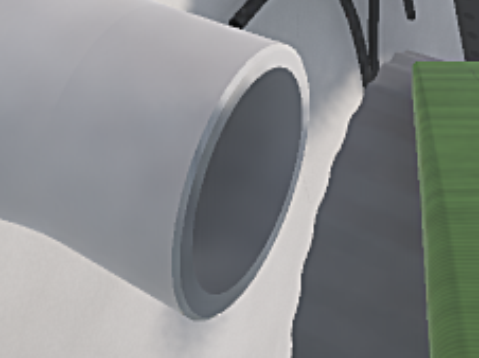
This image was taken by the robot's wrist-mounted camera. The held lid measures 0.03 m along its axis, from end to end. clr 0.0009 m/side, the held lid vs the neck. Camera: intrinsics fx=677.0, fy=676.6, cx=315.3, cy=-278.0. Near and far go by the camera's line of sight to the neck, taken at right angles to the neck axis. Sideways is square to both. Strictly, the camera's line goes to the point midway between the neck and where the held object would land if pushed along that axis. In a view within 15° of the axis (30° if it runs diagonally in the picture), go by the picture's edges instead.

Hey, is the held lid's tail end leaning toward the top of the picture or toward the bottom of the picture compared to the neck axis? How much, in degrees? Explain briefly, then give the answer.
Leading end at [372, 234]
10 mm back along its center line: [476, 280]
If it were straight, that would be at [476, 281]
The difference has a component of 0.7 px toward the top of the picture
At about 13.87 px/mm, that's 0.7 / 13.87 = 0.1 mm
Its tail end leans asin(0.1 / 10) = 1° that way, so its leading end points toward the bottom of the picture
Answer: Up, 1°
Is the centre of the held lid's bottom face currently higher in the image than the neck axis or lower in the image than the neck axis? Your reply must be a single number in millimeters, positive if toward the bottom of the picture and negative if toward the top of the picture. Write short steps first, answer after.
Leading end at [372, 234], neck at [254, 173]
Gap along the axis ≈ 13.9 mm
Pushed straight on, it lands at [251, 180]
Its miss has a component of 7.8 px toward the bottom of the picture
Scale that way ≈ 11.33 px/mm
Offset = 7.8 / 11.33 = 0.7 mm
Answer: 0.7
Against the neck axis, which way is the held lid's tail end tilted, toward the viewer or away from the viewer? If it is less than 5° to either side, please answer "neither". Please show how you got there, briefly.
If it were straight, the held lid would be seen about 74° from end-on
It's seen about 74° from end-on
Its tail end leans 74 - 74 = 0°
Answer: neither
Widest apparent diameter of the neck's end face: 279 px
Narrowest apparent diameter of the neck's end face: 99 px
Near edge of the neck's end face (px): [203, 150]
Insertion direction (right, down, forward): [-0.88, -0.06, 0.47]
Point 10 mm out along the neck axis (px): [339, 210]
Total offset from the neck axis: 0.7 mm
